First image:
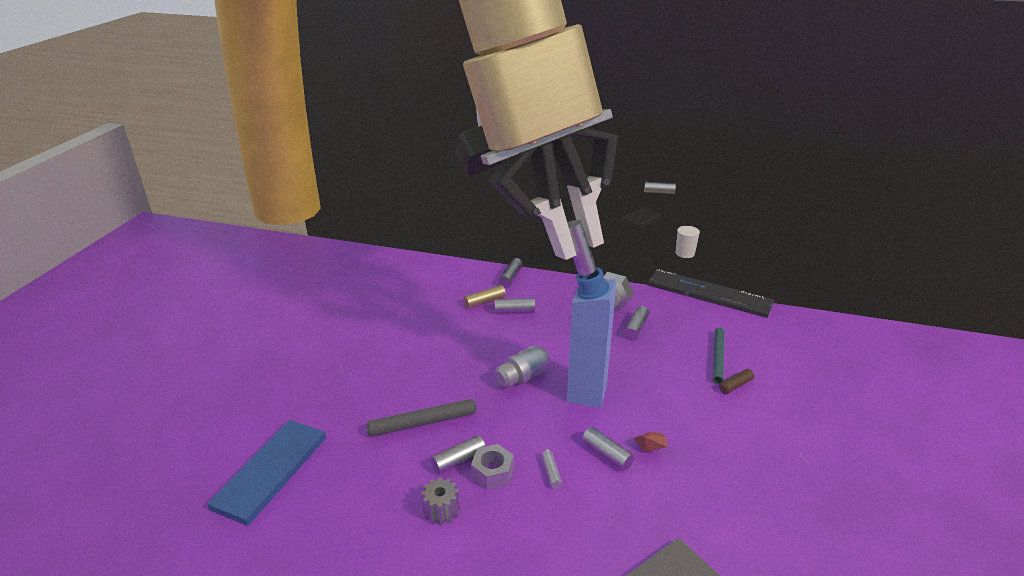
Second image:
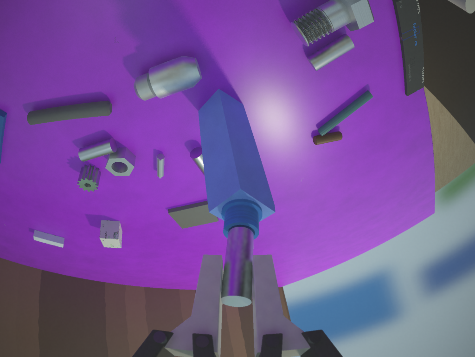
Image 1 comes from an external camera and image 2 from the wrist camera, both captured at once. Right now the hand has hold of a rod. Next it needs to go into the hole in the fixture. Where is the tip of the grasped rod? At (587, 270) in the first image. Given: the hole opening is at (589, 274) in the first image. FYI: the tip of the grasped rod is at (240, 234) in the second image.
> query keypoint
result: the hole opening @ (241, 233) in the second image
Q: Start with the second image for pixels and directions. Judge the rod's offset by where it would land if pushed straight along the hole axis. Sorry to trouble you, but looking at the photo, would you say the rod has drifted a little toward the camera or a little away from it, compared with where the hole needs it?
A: toward
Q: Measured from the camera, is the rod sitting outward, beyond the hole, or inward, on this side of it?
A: Inward
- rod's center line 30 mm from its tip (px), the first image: (574, 232)
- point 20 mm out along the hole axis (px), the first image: (582, 249)
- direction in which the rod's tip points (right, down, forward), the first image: [0.33, 0.86, 0.40]
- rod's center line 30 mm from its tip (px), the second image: (236, 288)
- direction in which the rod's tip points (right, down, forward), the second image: [0.07, -0.62, 0.78]
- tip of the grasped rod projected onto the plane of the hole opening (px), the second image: (241, 231)
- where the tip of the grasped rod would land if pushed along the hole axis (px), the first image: (588, 273)
